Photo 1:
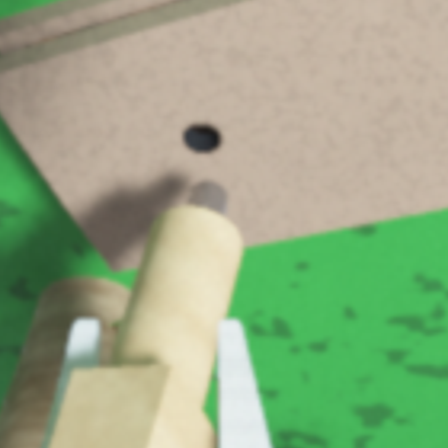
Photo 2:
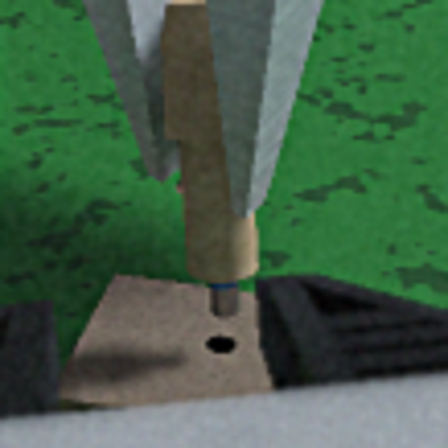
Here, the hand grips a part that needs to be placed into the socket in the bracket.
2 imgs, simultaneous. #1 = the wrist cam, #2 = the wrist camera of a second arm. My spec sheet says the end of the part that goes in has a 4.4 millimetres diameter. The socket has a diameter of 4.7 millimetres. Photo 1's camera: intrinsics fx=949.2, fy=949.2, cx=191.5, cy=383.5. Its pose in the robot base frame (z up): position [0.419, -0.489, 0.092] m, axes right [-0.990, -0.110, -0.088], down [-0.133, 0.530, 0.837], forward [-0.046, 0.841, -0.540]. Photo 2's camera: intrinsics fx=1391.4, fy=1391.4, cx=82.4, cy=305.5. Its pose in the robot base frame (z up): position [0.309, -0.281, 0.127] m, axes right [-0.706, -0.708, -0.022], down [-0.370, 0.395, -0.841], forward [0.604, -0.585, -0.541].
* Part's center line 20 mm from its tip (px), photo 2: [216, 182]
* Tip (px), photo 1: [210, 194]
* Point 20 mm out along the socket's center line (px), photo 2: [225, 226]
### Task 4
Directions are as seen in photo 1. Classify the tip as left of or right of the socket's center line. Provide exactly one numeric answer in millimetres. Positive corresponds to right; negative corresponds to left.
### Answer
2
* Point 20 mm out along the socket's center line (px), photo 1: [186, 275]
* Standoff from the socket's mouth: 7 mm
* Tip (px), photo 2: [225, 311]
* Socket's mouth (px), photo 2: [221, 344]
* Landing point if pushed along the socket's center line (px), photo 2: [224, 352]
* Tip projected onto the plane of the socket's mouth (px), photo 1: [215, 148]
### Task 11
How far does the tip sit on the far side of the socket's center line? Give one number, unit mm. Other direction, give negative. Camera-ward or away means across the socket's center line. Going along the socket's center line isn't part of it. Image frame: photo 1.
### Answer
1
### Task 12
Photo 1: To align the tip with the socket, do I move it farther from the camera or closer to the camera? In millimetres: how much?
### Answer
1 mm closer
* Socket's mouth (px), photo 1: [202, 138]
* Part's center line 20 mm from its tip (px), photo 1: [168, 335]
